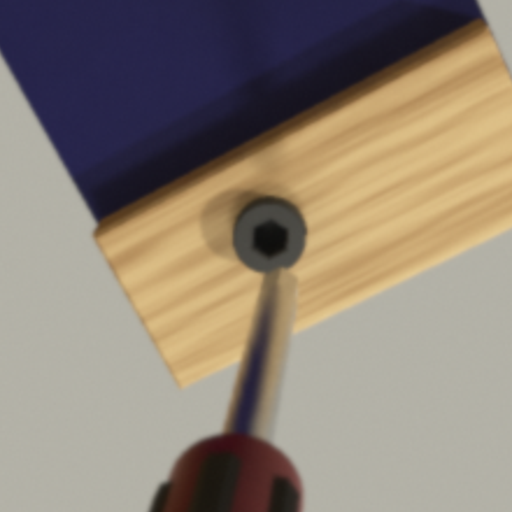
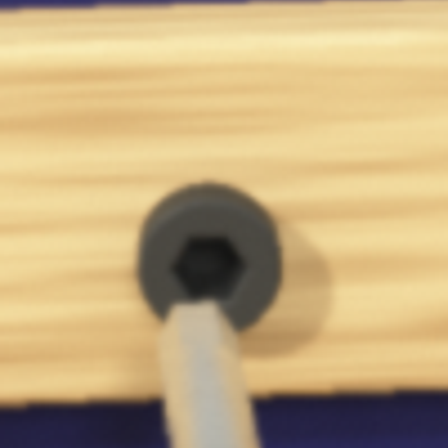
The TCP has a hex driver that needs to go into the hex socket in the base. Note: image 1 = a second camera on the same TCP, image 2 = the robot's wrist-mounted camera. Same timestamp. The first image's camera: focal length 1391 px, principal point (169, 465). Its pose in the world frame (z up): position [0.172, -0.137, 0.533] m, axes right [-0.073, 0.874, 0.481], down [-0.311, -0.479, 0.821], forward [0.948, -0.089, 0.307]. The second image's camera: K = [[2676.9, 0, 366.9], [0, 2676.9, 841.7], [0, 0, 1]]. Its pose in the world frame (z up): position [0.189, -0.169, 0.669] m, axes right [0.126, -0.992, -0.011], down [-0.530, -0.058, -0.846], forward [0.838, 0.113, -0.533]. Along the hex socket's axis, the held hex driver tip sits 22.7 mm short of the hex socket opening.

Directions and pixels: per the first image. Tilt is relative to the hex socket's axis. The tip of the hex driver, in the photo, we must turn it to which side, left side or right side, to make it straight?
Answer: left

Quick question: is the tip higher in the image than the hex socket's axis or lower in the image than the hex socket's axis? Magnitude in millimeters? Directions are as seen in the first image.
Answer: 1.9 mm lower

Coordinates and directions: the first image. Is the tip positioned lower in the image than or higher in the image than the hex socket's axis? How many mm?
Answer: 1.9 mm lower

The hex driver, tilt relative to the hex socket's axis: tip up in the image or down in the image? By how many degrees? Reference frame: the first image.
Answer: 1 deg up
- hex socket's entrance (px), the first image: (269, 238)
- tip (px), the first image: (280, 285)
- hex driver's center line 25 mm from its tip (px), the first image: (269, 336)
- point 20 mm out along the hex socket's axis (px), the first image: (265, 269)
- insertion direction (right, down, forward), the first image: [0.10, -0.40, 0.91]
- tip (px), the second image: (196, 334)
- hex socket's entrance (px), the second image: (209, 271)
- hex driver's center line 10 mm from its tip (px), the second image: (203, 381)
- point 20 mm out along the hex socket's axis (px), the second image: (213, 355)
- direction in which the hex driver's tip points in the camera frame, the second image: [-0.11, -0.53, 0.84]
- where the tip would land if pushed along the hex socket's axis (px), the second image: (193, 240)
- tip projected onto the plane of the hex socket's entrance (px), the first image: (283, 249)

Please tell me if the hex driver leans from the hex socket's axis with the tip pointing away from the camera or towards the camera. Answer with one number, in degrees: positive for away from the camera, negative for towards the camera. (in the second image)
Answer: 0

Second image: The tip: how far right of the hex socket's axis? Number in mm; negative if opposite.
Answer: -1.4
